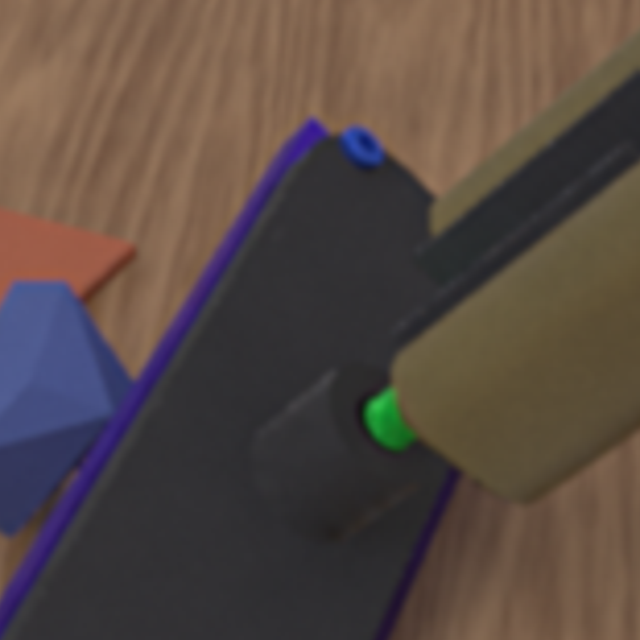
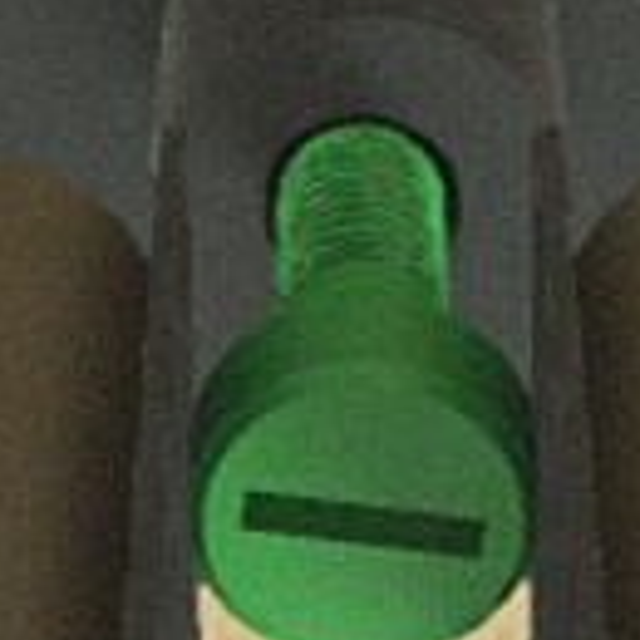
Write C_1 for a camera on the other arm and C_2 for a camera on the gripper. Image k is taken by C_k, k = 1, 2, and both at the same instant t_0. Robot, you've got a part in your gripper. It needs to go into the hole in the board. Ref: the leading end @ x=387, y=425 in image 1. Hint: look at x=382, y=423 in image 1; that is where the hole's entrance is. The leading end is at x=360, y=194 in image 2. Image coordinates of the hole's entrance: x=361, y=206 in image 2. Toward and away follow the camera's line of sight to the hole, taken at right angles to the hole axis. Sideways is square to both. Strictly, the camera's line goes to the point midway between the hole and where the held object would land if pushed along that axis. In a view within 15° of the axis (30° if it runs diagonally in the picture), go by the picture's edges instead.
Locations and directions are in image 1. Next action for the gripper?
It's lined up and straight, so guide it straight in.
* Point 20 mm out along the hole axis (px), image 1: x=510, y=325
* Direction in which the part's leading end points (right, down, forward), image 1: [-0.60, 0.43, 0.67]
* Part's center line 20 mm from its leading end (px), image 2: x=363, y=486
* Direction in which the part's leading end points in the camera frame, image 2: [-0.02, -0.41, 0.91]
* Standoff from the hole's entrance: 0.2 mm
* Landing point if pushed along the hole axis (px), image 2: x=360, y=192
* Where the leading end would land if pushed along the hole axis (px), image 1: x=386, y=426
